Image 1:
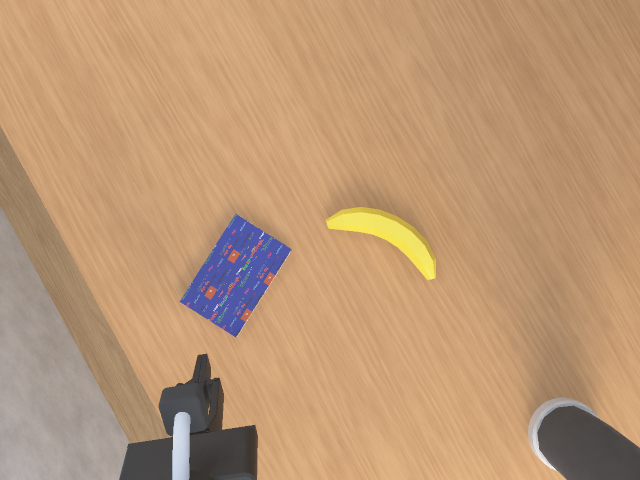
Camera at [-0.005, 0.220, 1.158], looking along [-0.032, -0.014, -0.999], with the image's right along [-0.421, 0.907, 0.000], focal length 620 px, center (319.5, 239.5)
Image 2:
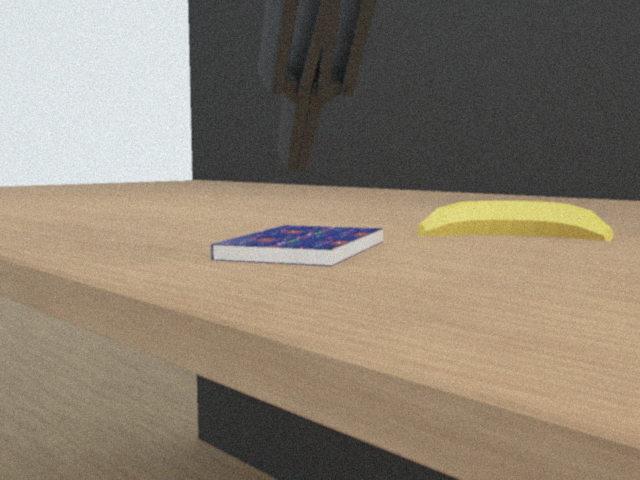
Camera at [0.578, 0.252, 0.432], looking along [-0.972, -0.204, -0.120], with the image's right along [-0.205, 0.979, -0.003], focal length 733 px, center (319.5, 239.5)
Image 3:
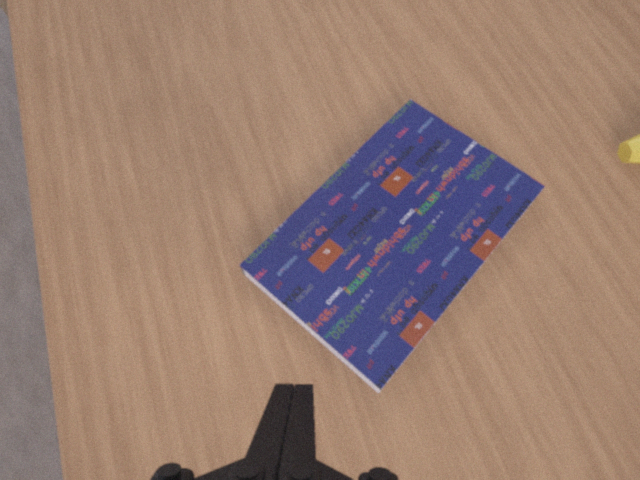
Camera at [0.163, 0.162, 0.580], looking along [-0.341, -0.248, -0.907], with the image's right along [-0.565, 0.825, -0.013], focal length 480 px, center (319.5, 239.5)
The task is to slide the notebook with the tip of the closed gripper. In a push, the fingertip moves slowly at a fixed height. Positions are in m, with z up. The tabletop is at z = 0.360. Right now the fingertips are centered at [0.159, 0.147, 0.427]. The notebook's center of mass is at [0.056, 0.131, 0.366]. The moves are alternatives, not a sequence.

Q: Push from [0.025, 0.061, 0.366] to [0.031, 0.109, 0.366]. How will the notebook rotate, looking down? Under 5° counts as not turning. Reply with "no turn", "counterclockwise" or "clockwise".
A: clockwise

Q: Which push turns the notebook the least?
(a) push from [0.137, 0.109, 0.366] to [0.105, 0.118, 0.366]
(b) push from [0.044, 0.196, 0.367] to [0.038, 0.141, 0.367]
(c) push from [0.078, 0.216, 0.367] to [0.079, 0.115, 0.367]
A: (a)

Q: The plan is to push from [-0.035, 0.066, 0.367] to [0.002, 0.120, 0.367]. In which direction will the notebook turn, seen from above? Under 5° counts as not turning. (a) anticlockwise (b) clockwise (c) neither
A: b

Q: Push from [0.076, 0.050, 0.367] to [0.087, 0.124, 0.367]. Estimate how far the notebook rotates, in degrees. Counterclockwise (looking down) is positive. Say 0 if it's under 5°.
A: 30

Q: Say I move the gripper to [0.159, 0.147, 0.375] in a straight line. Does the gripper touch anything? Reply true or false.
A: false
